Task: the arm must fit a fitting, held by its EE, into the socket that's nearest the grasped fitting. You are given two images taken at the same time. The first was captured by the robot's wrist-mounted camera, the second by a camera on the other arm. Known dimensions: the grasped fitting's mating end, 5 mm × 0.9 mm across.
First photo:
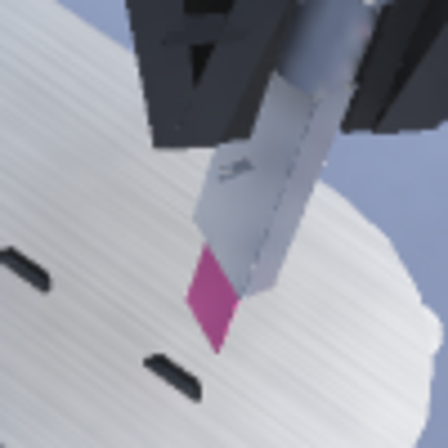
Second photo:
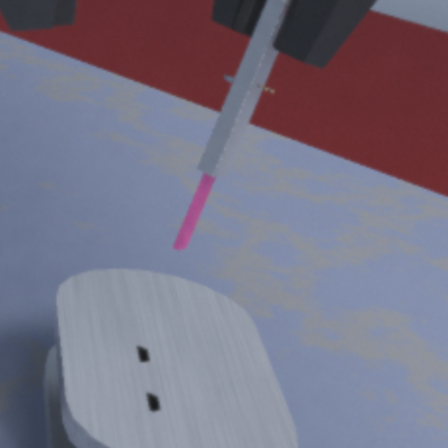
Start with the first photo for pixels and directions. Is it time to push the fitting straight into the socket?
Not yet. Tilt the fitting's top 3.3 degrees left and 15.1 degrees down in the image, pivoting on its tip. Turn it 29.1 degrees counterclockwise, as seen from its top. Then push it straight in.
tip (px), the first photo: (206, 325)
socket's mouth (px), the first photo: (175, 375)
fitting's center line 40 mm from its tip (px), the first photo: (306, 47)
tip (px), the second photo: (180, 248)
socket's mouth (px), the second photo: (153, 402)
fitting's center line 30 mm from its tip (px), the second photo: (256, 64)
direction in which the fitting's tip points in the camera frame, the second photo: [-0.37, 0.93, 0.08]
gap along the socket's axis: 25 mm
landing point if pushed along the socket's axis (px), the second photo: (153, 401)
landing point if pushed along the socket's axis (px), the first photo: (173, 374)
